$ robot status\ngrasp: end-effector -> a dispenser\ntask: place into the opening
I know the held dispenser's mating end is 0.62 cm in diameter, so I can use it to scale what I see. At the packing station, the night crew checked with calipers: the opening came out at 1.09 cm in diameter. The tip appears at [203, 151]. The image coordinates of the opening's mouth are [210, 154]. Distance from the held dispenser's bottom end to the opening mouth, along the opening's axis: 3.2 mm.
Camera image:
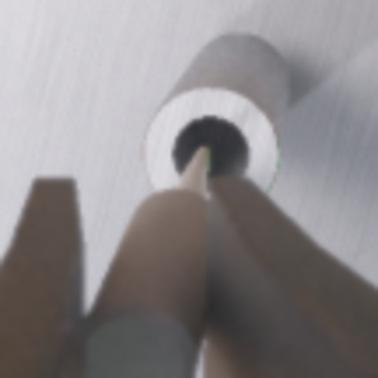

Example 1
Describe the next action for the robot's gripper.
Tilt the dispenser's tail end 3.3° toward the top of the picture, pivoting on its tip. Then guide it straight in.
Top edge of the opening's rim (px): [211, 115]
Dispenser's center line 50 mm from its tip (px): [168, 261]
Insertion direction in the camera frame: [0.17, -0.24, 0.95]
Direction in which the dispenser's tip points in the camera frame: [0.17, -0.30, 0.94]
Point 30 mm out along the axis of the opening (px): [193, 198]
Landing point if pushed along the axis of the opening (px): [205, 147]
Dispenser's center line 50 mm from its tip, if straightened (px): [167, 234]
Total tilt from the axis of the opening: 3.3°
